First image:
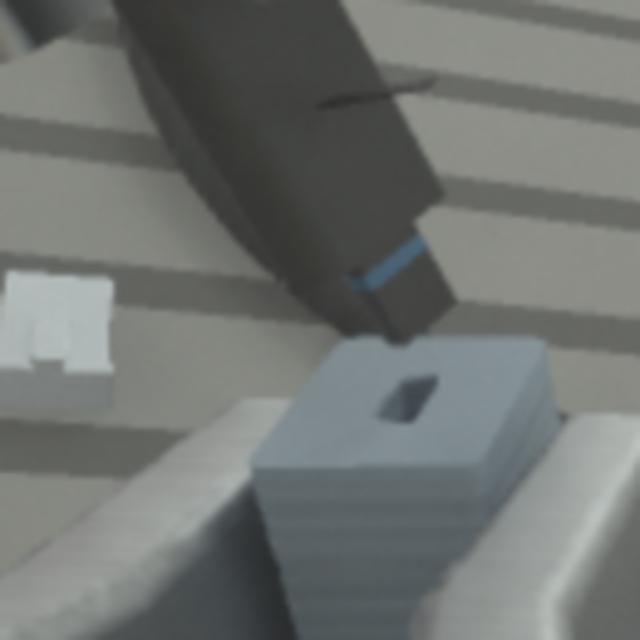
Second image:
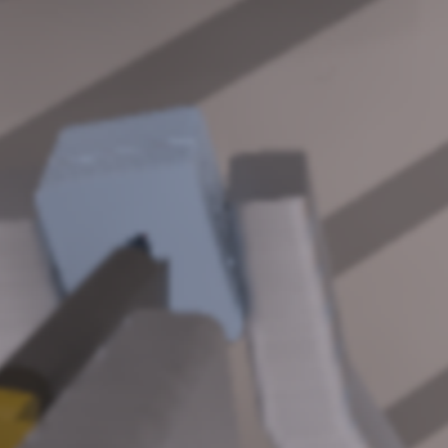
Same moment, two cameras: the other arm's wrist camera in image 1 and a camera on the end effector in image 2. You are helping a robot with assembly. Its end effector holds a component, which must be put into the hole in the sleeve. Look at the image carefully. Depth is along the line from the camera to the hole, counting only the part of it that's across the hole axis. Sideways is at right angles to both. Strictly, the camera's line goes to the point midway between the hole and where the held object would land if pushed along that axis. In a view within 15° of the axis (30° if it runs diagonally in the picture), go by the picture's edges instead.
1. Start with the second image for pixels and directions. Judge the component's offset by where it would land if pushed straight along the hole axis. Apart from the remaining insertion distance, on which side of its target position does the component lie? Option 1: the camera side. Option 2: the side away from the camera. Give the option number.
1

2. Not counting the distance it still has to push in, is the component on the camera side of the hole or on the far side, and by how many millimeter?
On the camera side, 1 mm.

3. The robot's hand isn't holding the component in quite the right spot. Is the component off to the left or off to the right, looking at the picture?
It's off to the right.

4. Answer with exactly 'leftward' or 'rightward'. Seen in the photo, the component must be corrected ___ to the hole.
leftward

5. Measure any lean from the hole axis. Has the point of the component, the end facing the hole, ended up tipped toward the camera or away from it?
Toward the camera

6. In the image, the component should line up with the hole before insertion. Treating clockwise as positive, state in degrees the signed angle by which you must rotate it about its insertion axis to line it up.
-18°

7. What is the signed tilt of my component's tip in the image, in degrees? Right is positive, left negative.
15°

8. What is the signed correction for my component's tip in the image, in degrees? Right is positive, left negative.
-15°
